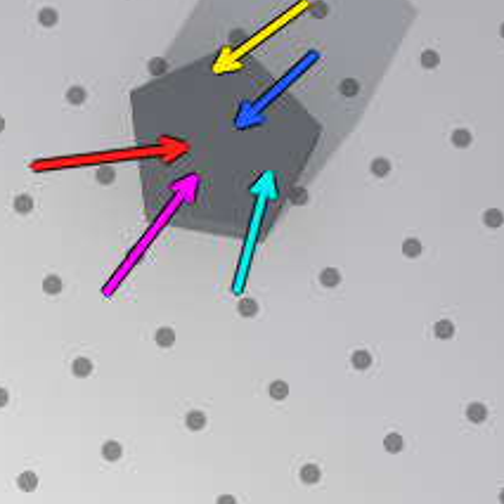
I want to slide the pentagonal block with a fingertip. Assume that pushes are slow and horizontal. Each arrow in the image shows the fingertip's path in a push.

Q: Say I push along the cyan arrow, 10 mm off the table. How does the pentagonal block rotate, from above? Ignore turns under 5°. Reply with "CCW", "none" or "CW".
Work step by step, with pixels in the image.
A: The push goes from [237, 290] to [268, 175].
In the image, it goes mostly up.
The center of mass is at [219, 146].
The push's line passes right of the center of mass.
Pushing up, right of the center of mass, turns it counterclockwise.
Answer: CCW
